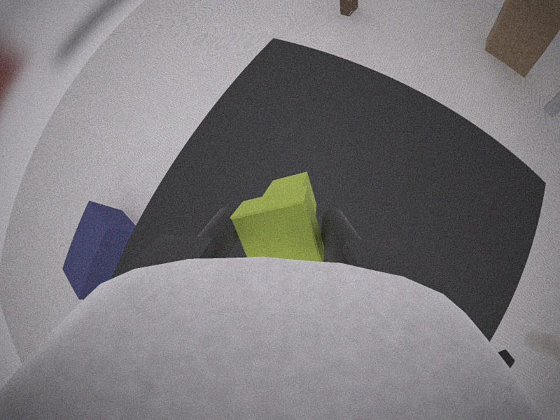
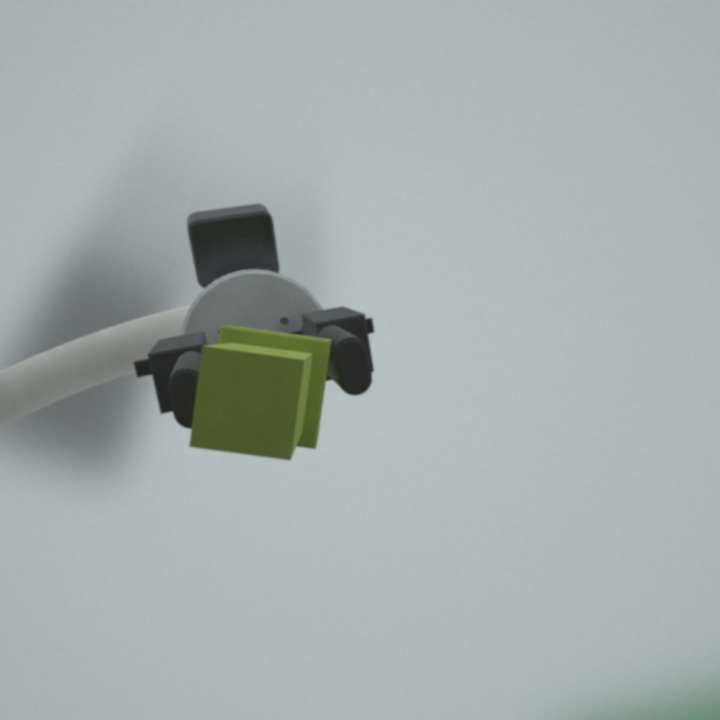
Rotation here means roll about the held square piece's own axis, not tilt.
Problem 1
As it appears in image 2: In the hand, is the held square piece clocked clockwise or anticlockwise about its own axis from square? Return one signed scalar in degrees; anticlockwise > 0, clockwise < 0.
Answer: -18
